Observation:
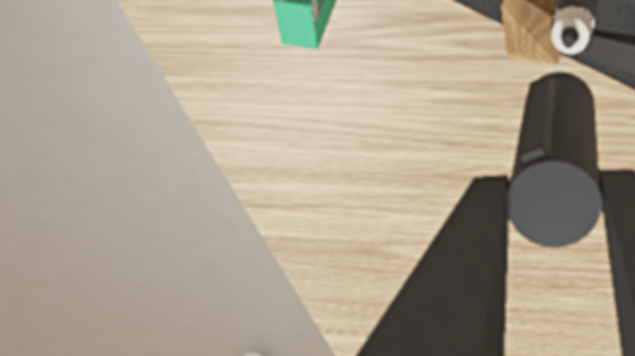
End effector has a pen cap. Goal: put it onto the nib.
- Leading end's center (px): (559, 104)
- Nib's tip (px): (568, 42)
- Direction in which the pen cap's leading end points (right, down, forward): [0.05, -0.40, 0.92]
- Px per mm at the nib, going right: 4.2
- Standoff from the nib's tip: 0.0297 m
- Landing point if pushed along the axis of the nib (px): (569, 64)
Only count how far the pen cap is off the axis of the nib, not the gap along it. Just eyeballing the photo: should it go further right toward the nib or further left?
It should go further left.
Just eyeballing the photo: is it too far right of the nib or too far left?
It's too far right.
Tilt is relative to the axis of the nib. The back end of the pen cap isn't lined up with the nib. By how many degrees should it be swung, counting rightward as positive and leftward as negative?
-3°
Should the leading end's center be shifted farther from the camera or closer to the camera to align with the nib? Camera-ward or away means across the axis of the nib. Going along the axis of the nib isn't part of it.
Closer
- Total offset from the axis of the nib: 0.0053 m
